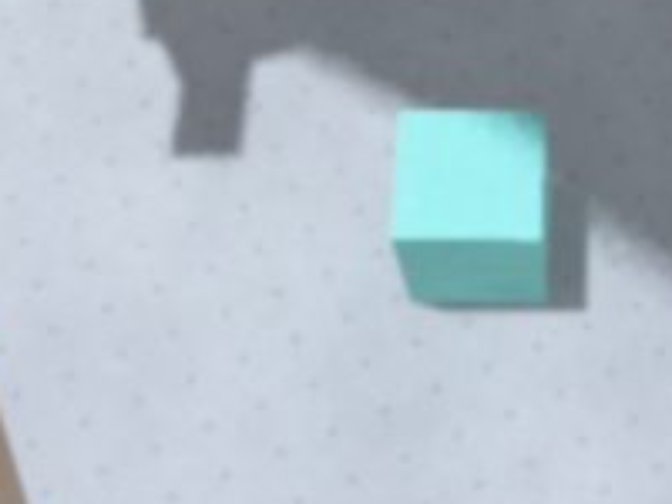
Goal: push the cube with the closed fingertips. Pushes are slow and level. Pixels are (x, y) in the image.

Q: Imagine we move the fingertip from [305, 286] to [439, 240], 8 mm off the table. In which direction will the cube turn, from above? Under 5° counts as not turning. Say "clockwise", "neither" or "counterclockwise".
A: neither
